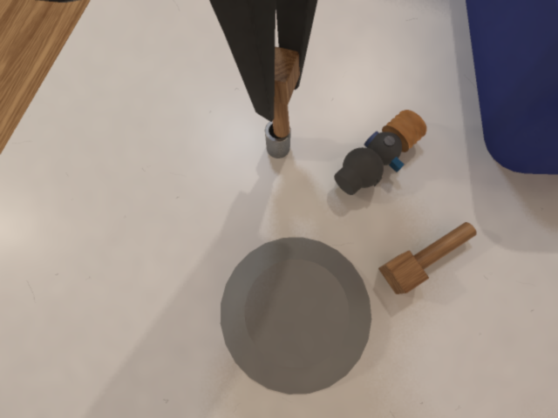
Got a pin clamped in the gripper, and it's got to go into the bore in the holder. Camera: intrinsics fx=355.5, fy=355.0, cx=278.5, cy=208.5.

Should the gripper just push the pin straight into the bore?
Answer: Not yet. Swing the pin's top 4° right and 3° to the near side, pivoting on its leading end. Shift the pin 2.5 mm left. Then guide it straight in.

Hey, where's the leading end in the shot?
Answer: (281, 130)

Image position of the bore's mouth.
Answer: (277, 130)

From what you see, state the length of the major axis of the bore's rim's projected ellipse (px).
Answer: 19 px

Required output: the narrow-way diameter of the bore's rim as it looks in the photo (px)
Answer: 17 px

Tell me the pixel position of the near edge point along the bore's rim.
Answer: (277, 138)

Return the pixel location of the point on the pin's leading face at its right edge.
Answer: (289, 129)

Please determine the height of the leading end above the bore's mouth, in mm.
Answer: 0.5 mm

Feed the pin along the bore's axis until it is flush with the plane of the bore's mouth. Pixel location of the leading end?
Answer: (281, 130)

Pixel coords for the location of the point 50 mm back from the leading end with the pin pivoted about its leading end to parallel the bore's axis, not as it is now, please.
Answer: (281, 79)

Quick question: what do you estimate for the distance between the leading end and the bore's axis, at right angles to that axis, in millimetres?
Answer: 2.5 mm
